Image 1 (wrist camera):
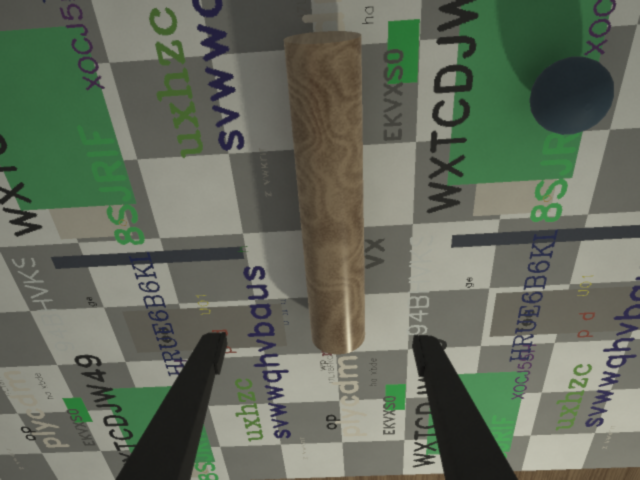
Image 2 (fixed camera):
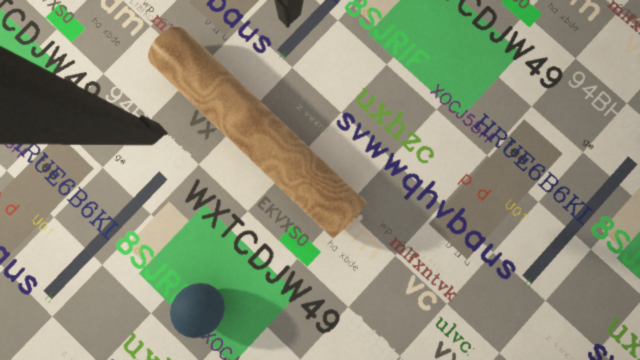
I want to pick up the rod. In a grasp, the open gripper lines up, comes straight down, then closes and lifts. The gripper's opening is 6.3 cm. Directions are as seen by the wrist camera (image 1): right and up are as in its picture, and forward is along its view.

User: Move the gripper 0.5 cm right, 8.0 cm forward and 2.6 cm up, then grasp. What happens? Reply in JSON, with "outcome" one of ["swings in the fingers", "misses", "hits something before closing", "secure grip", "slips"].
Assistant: {"outcome": "secure grip"}

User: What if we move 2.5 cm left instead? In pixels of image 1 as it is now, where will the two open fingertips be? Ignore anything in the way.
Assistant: (152, 337) and (338, 340)

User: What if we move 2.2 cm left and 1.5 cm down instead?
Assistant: (161, 380) and (346, 382)

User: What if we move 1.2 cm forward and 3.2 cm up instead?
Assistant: (233, 243) and (406, 245)

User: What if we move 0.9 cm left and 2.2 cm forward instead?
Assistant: (214, 326) and (378, 328)

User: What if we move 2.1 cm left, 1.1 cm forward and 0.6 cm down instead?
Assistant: (173, 348) and (347, 350)

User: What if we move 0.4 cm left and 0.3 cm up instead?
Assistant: (216, 329) and (401, 331)

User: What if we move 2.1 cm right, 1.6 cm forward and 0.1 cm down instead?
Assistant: (290, 330) and (459, 332)
